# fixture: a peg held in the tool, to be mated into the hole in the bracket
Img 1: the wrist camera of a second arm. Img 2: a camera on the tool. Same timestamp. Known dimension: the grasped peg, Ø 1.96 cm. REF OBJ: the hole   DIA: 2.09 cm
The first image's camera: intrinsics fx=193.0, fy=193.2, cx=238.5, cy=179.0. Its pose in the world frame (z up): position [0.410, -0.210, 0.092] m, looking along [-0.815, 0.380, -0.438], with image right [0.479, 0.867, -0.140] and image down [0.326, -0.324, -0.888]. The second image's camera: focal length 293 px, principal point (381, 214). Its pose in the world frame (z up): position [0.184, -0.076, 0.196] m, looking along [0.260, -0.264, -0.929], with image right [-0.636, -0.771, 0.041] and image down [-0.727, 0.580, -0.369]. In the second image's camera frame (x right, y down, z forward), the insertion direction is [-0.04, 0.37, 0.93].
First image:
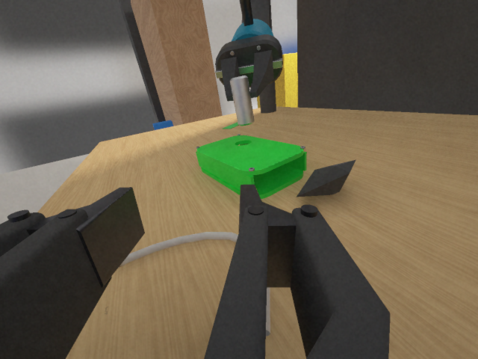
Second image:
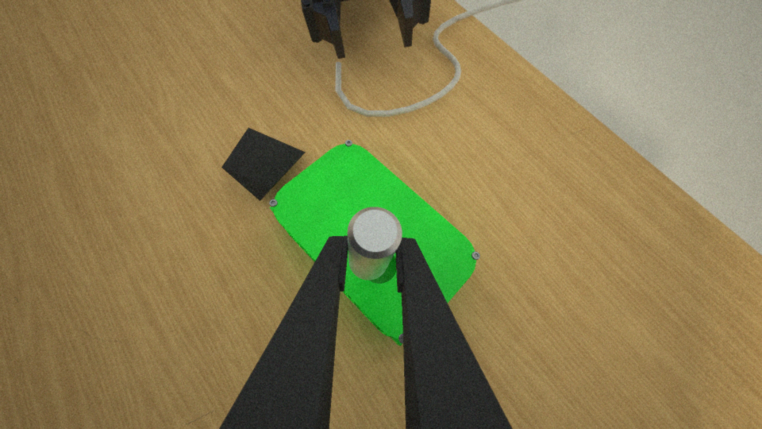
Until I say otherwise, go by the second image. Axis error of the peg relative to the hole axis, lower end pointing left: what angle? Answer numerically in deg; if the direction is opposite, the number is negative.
3
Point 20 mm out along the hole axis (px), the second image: (380, 257)
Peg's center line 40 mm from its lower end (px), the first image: (240, 86)
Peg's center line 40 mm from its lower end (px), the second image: (373, 238)
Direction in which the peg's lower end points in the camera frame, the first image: [0.19, 0.88, 0.43]
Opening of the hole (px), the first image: (243, 142)
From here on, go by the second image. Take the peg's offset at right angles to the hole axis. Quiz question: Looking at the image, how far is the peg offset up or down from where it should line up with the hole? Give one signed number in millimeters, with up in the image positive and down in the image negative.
-2.5 mm
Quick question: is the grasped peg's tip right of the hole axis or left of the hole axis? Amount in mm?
Left, 6.3 mm
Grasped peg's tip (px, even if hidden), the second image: (368, 261)
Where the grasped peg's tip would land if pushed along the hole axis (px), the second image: (368, 269)
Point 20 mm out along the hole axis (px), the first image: (240, 126)
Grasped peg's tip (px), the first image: (246, 124)
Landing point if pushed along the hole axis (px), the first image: (248, 141)
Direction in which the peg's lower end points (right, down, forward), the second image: [-0.09, 0.37, 0.93]
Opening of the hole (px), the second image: (379, 265)
